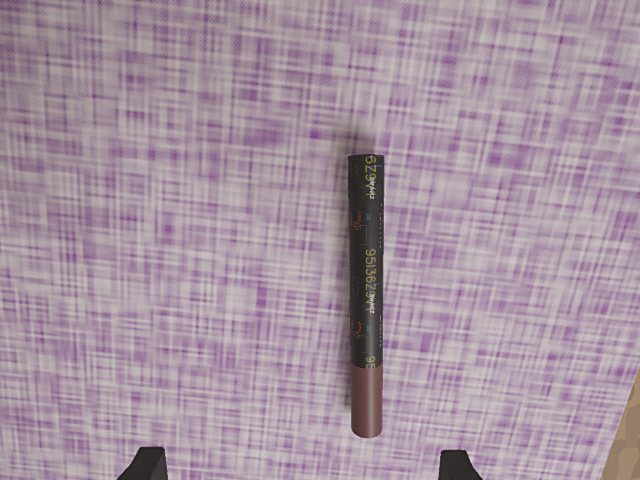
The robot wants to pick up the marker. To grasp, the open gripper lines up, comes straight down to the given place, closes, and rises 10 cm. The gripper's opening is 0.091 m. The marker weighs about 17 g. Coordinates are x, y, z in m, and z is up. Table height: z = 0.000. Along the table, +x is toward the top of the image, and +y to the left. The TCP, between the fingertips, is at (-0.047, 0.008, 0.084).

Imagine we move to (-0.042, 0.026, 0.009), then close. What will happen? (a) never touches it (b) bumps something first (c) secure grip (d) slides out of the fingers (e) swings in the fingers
b
